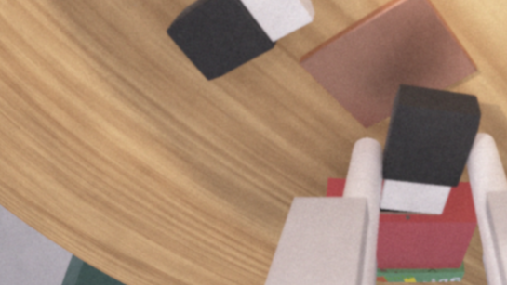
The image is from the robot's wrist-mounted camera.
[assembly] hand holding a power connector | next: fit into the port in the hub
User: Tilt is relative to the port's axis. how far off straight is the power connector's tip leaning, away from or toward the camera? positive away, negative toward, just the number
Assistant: -6°
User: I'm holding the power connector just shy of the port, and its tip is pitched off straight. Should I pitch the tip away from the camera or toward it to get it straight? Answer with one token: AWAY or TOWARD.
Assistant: AWAY
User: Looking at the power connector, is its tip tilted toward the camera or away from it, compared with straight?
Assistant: toward
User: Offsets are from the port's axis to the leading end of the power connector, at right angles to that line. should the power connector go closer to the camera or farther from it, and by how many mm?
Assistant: farther from the camera, 8.2 mm
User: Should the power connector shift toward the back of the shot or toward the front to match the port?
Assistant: Toward the back
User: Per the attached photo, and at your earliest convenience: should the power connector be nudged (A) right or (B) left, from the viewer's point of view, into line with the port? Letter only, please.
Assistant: B
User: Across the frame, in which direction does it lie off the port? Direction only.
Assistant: right
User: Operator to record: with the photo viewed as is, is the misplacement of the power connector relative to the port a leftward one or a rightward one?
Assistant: Rightward
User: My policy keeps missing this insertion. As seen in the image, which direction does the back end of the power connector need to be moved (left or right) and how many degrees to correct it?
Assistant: Left, 5 degrees
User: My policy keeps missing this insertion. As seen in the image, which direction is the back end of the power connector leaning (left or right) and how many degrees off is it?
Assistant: Right, 5 degrees
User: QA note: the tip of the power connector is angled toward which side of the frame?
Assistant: Left
